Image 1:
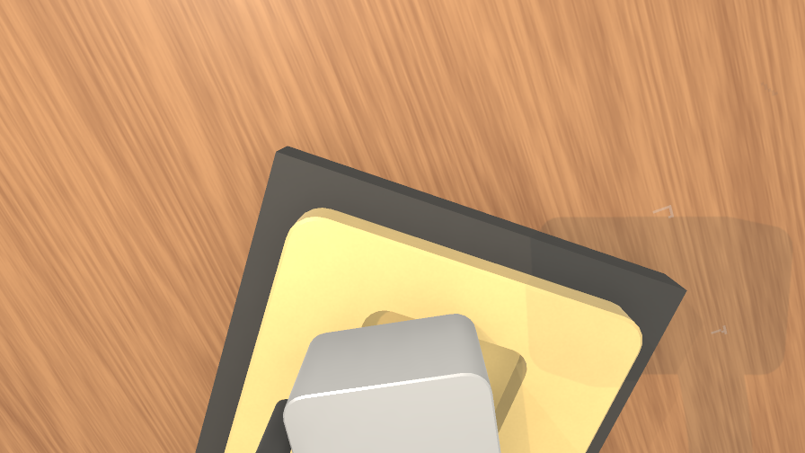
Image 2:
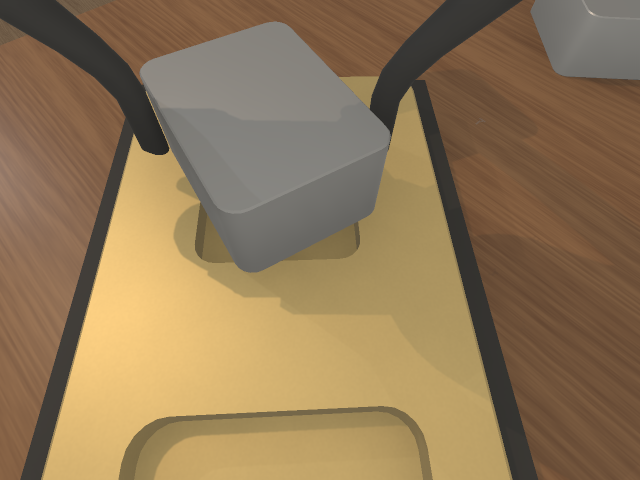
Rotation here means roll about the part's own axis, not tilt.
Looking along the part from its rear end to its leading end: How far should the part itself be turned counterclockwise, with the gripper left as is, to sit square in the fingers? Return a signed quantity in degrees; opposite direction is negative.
-31.4
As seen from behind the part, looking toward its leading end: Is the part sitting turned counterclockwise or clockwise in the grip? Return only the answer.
Counterclockwise
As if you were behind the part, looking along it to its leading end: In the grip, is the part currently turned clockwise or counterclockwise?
Counterclockwise
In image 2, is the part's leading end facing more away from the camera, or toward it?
Away
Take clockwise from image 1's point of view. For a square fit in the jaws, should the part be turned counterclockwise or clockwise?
Clockwise
